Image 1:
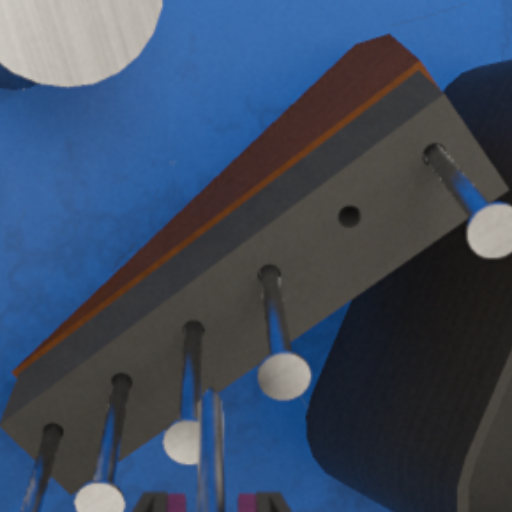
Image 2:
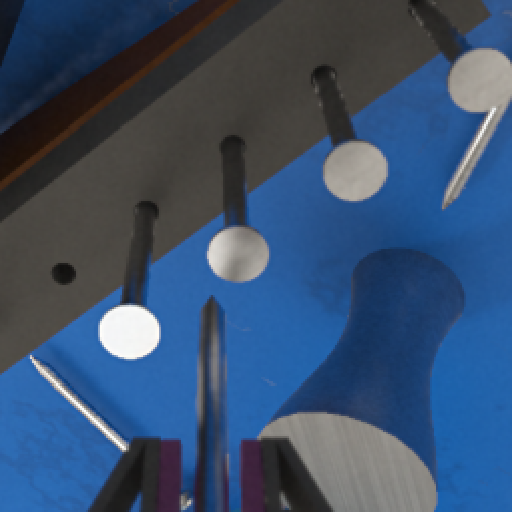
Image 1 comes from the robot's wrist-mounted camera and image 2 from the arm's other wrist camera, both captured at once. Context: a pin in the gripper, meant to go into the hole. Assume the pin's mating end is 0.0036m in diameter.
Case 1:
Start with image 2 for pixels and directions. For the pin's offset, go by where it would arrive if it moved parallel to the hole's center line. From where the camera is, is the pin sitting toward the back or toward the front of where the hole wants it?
front

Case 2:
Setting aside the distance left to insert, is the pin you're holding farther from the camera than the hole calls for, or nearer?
Nearer

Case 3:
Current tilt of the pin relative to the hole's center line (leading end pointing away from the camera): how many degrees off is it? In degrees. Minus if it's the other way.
-1

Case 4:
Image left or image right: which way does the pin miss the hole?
Image right

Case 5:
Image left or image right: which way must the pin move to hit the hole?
Image left

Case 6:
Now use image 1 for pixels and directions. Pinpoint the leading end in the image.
[210, 387]

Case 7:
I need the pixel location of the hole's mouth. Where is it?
[349, 216]

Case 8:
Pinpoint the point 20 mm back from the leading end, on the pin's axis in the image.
[211, 454]

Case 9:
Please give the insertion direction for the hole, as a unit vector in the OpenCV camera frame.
[0.00, -0.44, 0.90]

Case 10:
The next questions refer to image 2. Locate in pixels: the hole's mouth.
[63, 273]

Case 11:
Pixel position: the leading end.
[212, 297]

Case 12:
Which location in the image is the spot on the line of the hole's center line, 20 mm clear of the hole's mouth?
[48, 328]

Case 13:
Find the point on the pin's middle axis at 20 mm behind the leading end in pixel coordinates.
[211, 373]

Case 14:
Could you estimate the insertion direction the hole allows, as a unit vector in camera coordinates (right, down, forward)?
[0.00, -0.44, 0.90]

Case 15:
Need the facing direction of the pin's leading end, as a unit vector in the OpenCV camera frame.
[0.00, -0.45, 0.89]

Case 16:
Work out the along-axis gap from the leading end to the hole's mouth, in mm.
39.0

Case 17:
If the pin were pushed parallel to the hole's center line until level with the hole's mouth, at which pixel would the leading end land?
[211, 192]

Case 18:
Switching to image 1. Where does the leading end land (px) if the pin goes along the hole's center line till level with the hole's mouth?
[210, 292]
